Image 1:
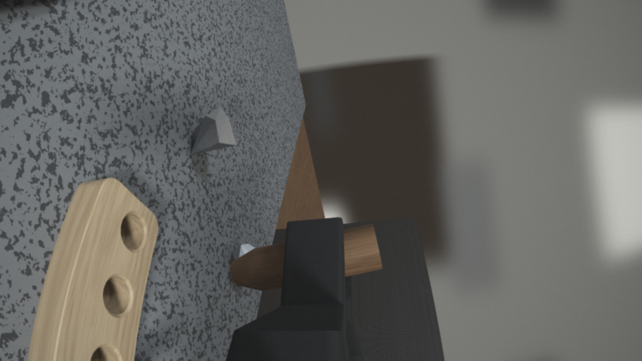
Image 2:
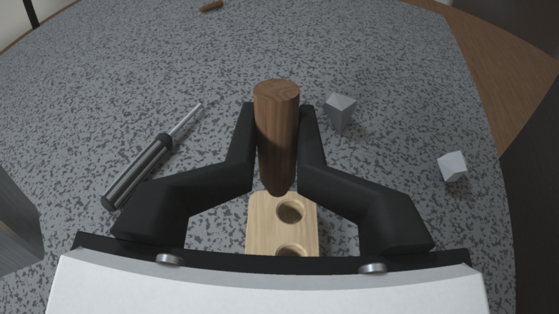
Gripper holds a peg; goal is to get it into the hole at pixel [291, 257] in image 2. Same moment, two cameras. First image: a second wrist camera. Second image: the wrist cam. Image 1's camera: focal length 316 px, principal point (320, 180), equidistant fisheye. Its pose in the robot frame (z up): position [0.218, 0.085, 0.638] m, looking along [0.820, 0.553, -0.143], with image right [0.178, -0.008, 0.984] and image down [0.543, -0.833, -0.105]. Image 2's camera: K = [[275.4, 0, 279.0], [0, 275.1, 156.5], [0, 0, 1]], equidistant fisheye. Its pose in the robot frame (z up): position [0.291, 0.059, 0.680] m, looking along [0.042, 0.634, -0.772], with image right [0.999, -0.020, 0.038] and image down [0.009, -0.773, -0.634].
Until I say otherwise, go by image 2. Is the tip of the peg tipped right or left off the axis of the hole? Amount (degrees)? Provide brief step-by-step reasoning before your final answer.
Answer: Tip at (277, 189)
30 mm back along its center line: (276, 117)
If it were straight, that would be at (281, 126)
The difference has a component of 6.7 px left
At about 3.79 px/mm, that's 6.7 / 3.79 = 1.8 mm
Its back end leans asin(1.8 / 30) = 3° that way, so its tip points right
Answer: 3° right
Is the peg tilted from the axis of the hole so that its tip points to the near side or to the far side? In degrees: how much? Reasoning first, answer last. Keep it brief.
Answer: If it were straight, the peg would be seen about 33° from end-on
It's seen about 40° from end-on
Its back end leans 40 - 33 = 7° to the far side, so its tip points to the near side
Answer: 7° to the near side
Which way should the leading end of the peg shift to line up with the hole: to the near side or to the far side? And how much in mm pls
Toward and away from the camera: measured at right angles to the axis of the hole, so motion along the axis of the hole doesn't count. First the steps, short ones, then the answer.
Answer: Image 2: tip at (277, 189), hole at (291, 257)
Image 1: tip at (236, 273), hole at (118, 295)
Let g be the gap along the axis, d the offset away from image 2's camera, and s the offset to the right in image 2
s ≈ -9.2 mm
In image 2 it looks 21.5 mm out along the axis: 0.33 g + 0.94 d + 0.1 s = 21.5
In image 1 it looks 31.3 mm out along the axis: 0.7 g + 0.25 d + 0.67 s = 31.3
Solving: g = 51.5 mm, d = 5.8 mm
Answer: 5.8 mm to the near side
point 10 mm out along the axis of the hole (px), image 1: (138, 298)
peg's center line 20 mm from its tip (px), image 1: (305, 261)
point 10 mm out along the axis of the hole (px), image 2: (292, 250)
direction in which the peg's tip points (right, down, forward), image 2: [0.01, 0.72, 0.69]
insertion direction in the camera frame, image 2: [-0.04, 0.63, 0.77]
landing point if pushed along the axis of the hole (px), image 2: (274, 243)
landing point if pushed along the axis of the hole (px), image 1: (107, 269)
